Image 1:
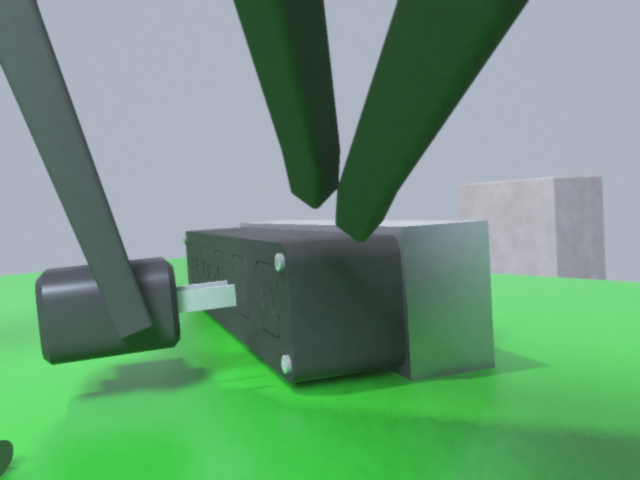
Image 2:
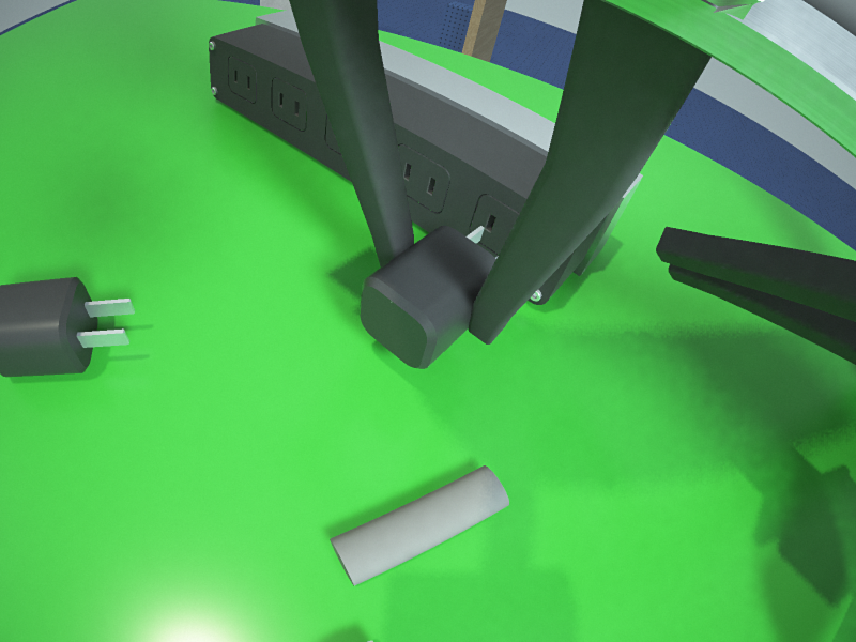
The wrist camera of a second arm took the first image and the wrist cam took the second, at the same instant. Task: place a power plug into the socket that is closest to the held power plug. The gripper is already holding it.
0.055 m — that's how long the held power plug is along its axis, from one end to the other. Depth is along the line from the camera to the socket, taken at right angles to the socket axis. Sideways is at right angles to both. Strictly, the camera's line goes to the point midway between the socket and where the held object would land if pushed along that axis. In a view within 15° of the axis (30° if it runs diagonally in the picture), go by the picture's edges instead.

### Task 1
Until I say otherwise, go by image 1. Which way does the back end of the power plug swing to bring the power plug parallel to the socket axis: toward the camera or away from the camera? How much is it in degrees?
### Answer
toward, 1.0°
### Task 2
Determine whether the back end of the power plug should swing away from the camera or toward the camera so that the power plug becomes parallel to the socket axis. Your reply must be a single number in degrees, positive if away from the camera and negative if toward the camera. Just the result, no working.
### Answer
-1.0
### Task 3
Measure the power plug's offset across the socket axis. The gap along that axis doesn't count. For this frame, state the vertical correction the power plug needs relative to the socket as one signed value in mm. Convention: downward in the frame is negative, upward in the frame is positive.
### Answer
-2.9 mm
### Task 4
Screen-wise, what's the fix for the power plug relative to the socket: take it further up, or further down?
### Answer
Take it further down on the screen.
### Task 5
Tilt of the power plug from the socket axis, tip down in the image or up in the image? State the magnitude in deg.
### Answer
up, 1.4°
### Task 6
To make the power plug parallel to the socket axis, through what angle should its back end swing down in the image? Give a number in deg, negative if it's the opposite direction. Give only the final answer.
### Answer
-1.4
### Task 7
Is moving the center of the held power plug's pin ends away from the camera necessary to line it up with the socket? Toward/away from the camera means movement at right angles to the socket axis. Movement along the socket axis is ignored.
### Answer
yes
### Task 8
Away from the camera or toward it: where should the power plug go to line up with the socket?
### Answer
Away from it
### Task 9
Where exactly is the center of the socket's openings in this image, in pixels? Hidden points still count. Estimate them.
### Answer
[266, 298]
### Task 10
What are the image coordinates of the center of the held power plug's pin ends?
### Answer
[232, 292]
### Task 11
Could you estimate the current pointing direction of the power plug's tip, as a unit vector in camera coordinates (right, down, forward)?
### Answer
[0.95, -0.10, 0.30]
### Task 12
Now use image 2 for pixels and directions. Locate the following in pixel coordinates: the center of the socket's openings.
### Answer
[503, 232]
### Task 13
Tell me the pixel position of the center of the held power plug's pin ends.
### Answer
[495, 242]
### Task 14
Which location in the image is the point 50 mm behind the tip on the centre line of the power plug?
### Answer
[401, 319]
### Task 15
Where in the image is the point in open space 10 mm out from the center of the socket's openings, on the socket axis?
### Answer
[489, 243]
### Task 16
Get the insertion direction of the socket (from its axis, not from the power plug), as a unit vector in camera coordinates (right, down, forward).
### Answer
[0.61, -0.54, 0.58]
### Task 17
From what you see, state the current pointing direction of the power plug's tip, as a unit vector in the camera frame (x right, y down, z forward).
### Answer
[0.63, -0.55, 0.55]
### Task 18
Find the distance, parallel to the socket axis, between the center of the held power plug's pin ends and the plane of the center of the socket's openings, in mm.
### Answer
11.4 mm
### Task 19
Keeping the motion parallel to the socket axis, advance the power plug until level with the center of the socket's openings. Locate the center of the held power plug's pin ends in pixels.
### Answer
[511, 229]
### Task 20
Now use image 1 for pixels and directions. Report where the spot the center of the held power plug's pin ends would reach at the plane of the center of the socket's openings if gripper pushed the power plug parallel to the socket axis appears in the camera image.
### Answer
[268, 288]
